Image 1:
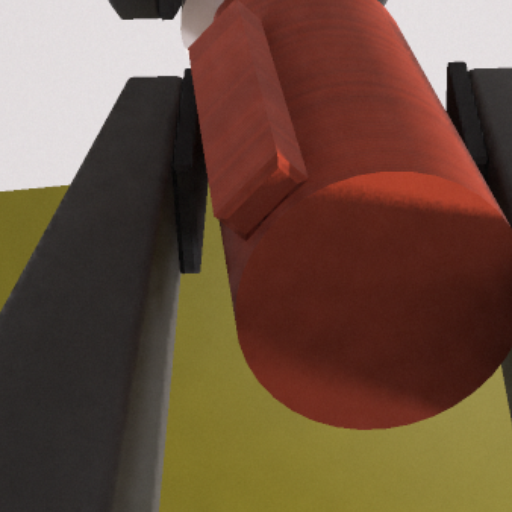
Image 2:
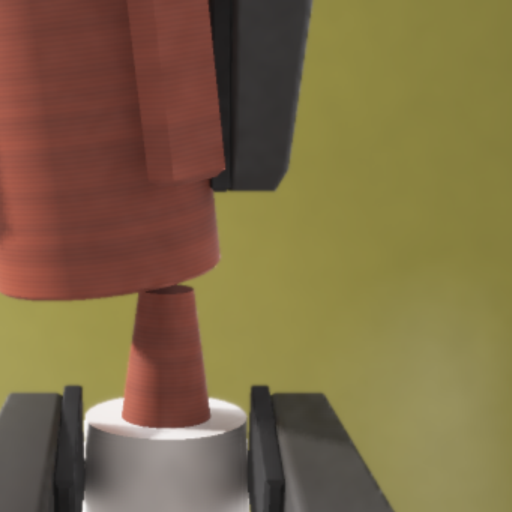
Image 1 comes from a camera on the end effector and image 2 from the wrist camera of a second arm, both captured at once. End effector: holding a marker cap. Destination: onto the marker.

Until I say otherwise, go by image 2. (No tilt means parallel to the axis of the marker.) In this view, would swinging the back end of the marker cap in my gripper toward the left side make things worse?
Yes

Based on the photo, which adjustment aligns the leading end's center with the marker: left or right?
right
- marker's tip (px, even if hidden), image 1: (249, 73)
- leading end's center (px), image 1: (303, 76)
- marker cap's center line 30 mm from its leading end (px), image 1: (365, 253)
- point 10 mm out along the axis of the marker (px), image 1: (246, 125)
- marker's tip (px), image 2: (166, 288)
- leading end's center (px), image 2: (108, 274)
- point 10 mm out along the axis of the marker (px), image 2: (166, 157)
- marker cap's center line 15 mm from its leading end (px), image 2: (82, 74)
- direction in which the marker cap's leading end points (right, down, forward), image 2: [0.12, 0.95, 0.29]
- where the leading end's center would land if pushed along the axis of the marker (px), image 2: (108, 289)
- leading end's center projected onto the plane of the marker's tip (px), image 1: (303, 70)

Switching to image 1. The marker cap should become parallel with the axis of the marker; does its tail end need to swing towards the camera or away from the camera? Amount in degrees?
away, 1.7 degrees

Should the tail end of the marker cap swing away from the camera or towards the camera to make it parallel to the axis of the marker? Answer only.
away
